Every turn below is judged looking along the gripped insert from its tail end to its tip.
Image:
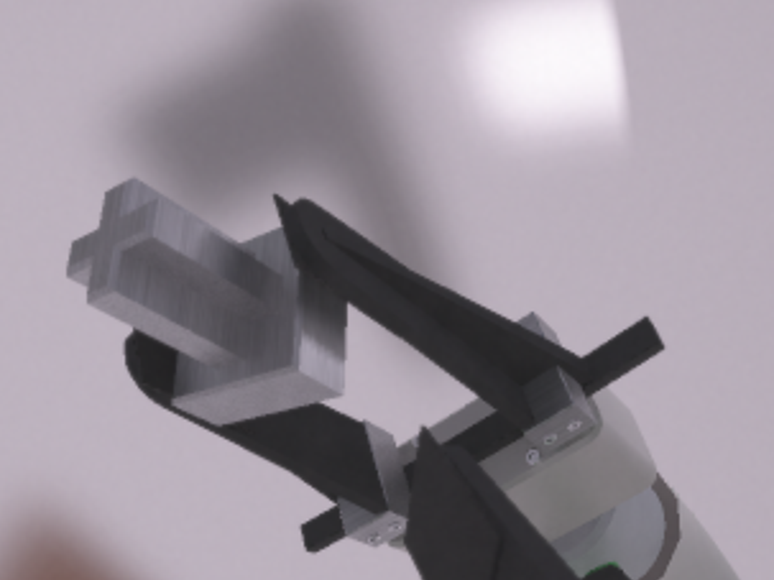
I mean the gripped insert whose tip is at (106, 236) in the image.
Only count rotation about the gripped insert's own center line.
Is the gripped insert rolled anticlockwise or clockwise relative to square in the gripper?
Anticlockwise

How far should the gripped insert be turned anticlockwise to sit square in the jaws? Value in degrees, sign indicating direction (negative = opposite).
-20
